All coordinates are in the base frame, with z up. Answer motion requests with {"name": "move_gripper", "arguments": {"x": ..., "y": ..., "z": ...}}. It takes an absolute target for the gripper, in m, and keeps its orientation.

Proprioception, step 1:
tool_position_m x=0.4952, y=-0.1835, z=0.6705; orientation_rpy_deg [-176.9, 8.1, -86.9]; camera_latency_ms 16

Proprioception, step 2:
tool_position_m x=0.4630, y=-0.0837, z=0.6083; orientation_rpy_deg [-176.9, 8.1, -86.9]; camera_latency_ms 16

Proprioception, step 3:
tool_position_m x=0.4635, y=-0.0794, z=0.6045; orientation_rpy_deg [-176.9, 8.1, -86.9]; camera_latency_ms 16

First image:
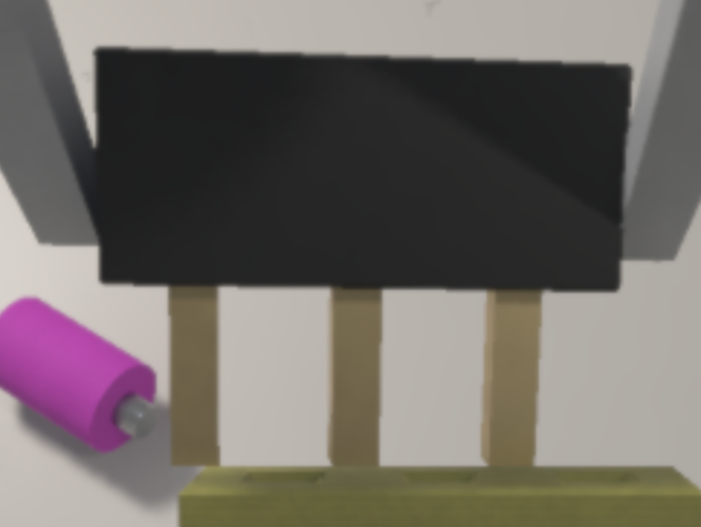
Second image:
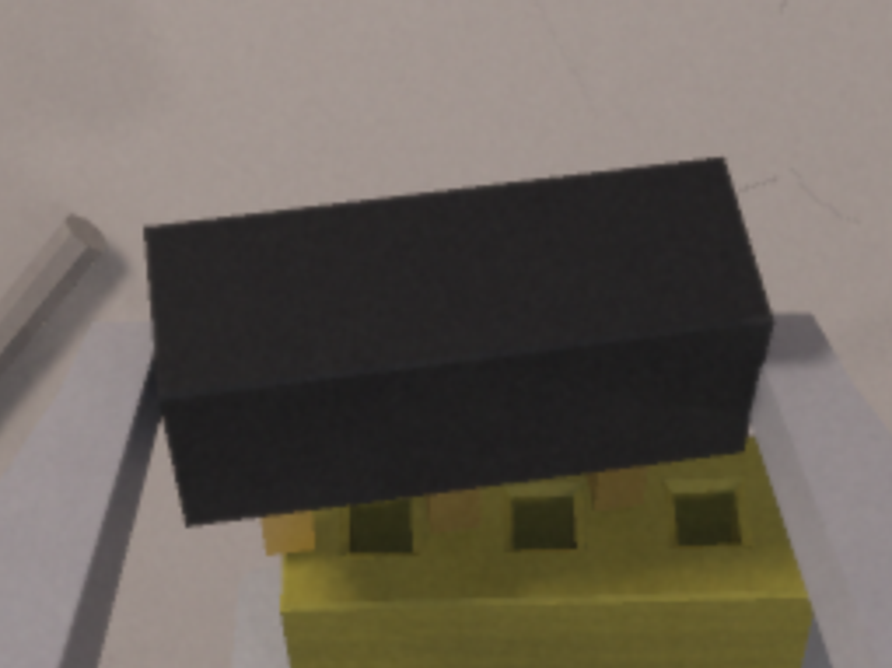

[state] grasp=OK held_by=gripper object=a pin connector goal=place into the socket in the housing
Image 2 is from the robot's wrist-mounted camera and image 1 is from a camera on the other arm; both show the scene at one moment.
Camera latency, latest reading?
16 ms
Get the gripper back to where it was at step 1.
{"name": "move_gripper", "arguments": {"x": 0.4952, "y": -0.1835, "z": 0.6705}}
